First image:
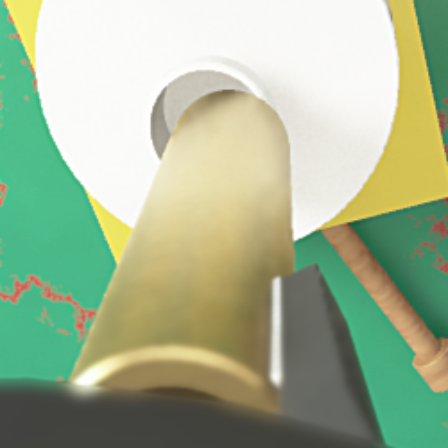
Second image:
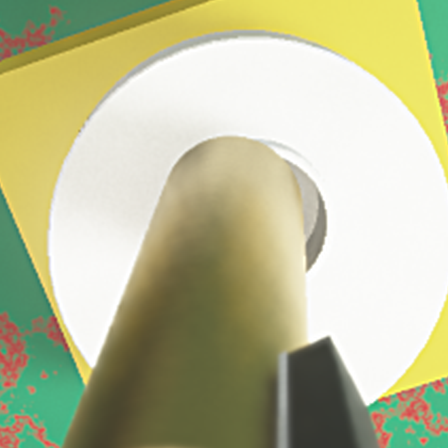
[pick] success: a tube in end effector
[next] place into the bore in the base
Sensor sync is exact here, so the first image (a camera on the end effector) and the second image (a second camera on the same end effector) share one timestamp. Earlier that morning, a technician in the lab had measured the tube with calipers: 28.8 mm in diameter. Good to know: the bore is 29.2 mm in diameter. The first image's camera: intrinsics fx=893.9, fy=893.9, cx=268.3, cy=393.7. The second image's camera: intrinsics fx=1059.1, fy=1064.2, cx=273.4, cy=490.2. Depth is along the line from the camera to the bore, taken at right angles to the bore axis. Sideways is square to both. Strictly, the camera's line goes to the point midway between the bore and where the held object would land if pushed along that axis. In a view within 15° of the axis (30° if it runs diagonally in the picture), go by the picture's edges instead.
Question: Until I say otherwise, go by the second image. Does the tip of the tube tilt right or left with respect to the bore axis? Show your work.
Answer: Tip at (232, 208)
50 mm back along its center line: (219, 291)
If it were straight, that would be at (245, 277)
The difference has a component of 26.2 px left
At about 6.13 px/mm, that's 26.2 / 6.13 = 4.3 mm
Its back end leans asin(4.3 / 50) = 5° that way, so its tip points right
Answer: Right

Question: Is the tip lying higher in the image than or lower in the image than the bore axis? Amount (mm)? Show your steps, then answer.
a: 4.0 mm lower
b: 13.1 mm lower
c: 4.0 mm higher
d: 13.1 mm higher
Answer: Tip at (232, 208), bore at (258, 226)
Gap along the axis ≈ 1.5 mm
Pushed straight in, it lands at (232, 206)
Its miss has a component of 19.8 px up in the image
Scale that way ≈ 4.89 px/mm
Offset = 19.8 / 4.89 = 4.0 mm
Answer: c

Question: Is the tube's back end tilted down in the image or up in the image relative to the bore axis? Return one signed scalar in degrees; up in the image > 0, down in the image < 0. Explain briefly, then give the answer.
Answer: Tip at (232, 208)
50 mm back along its center line: (219, 291)
If it were straight, that would be at (245, 277)
The difference has a component of 13.8 px down in the image
At about 6.02 px/mm, that's 13.8 / 6.02 = 2.3 mm
Its back end leans asin(2.3 / 50) = 3° that way, so its tip points up in the image
Answer: -3

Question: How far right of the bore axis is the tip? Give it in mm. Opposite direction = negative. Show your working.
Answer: Tip at (232, 208), bore at (258, 226)
Gap along the axis ≈ 1.5 mm
Pushed straight in, it lands at (232, 206)
Its miss has a component of 26.0 px left
Scale that way ≈ 4.83 px/mm
Offset = 26.0 / 4.83 = 5.4 mm
Answer: -5.4
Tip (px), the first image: (230, 151)
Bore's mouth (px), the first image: (208, 132)
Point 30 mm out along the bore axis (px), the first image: (187, 173)
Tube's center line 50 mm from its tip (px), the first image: (218, 220)
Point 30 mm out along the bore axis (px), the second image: (268, 265)
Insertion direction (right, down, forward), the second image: [-0.08, -0.46, 0.89]
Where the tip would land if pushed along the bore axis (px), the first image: (231, 149)

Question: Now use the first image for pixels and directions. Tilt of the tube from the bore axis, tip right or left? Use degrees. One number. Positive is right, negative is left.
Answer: -3

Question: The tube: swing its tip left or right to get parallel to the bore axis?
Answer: Right

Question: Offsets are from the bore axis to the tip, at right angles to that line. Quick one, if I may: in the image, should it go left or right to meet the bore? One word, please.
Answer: left

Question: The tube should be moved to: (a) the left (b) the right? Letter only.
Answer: a
